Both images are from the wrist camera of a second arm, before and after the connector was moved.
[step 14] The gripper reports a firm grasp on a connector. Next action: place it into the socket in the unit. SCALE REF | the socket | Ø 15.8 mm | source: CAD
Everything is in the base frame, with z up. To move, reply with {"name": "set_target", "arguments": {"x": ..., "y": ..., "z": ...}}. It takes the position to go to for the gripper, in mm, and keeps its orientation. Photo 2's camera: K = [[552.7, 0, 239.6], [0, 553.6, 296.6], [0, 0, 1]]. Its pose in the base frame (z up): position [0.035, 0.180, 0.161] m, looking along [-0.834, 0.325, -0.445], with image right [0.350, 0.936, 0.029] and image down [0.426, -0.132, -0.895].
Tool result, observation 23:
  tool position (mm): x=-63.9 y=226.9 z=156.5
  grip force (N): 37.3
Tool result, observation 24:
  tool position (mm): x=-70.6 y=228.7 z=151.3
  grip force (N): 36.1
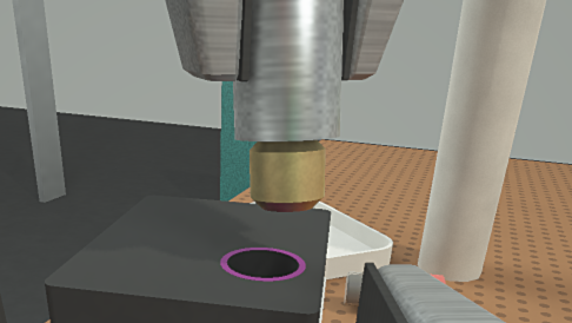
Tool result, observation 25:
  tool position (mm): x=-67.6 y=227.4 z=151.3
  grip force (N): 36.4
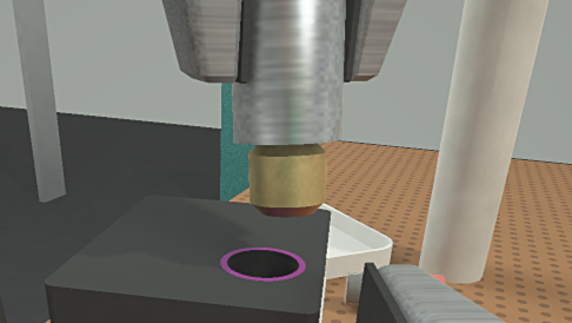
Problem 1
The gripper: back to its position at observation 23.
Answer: {"name": "set_target", "arguments": {"x": -63.9, "y": 226.9, "z": 156.5}}

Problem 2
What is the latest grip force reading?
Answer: 36.4 N

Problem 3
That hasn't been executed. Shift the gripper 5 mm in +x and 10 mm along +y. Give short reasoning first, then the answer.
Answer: Now at x=-67.6 y=227.4 z=151.3
Move by x=5.0 y=10.0 z=0.0
x: -67.6 + 5.0 = -62.6
y: 227.4 + 10.0 = 237.4
z: 151.3 + 0.0 = 151.3
=> {"name": "set_target", "arguments": {"x": -62.6, "y": 237.4, "z": 151.3}}
